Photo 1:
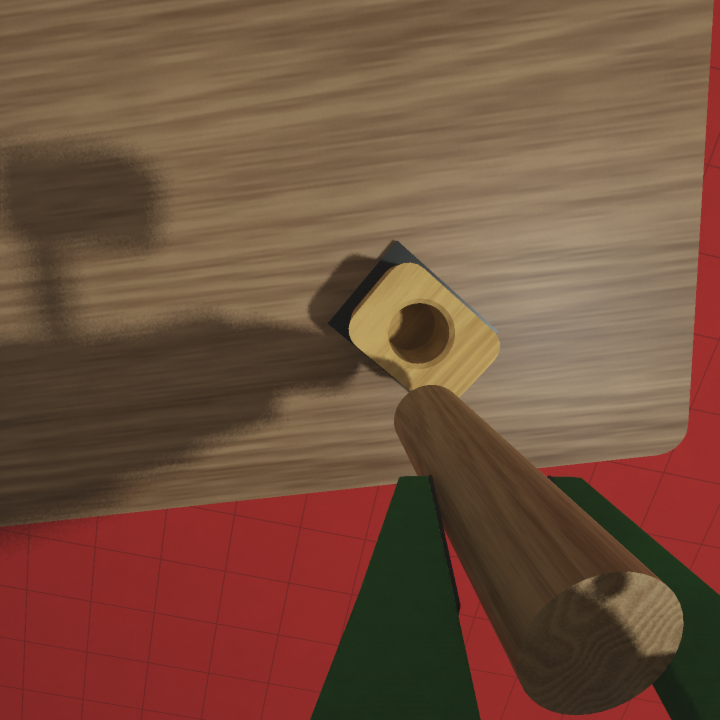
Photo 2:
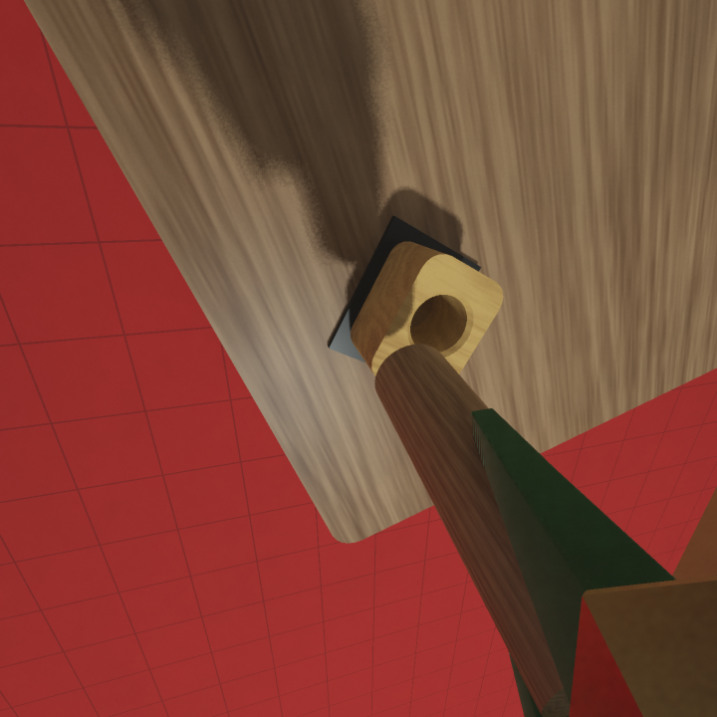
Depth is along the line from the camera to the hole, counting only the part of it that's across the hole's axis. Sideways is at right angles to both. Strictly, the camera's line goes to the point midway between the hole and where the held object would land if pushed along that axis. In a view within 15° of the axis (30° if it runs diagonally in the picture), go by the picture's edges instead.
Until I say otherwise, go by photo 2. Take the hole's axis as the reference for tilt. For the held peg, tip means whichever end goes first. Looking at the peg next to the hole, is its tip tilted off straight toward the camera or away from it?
Its tip is tilted off toward the camera.
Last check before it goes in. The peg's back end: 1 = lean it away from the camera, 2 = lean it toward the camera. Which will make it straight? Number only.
2
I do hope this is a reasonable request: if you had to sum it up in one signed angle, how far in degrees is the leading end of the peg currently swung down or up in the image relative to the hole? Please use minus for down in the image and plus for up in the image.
+5°
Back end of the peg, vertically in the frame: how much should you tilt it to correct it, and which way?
5°, up
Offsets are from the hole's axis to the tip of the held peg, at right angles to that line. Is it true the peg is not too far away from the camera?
Yes
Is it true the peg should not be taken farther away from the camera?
No
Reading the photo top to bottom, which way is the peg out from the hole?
Toward the bottom
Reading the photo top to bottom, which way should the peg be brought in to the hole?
Toward the top
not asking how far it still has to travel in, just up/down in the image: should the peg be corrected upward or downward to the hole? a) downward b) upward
b
